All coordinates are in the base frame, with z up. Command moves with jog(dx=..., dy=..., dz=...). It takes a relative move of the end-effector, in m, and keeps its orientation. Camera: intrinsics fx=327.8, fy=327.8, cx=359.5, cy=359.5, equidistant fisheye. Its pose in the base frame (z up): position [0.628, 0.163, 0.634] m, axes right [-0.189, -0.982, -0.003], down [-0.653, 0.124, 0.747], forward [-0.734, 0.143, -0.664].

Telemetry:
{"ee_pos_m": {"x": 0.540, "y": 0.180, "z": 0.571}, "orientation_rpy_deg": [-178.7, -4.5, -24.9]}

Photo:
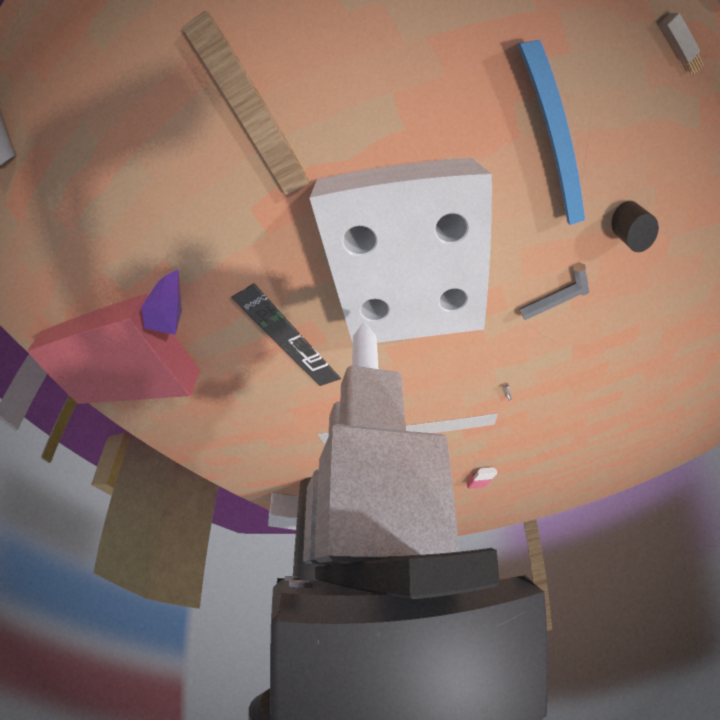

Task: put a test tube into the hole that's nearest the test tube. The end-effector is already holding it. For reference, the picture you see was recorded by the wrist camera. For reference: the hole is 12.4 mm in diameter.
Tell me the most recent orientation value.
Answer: [-178.7, -4.5, -24.9]
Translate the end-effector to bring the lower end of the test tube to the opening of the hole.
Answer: jog(dx=-0.002, dy=-0.004, dz=-0.011)
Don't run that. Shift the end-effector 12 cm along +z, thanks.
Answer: jog(dx=0.000, dy=0.000, dz=0.120)
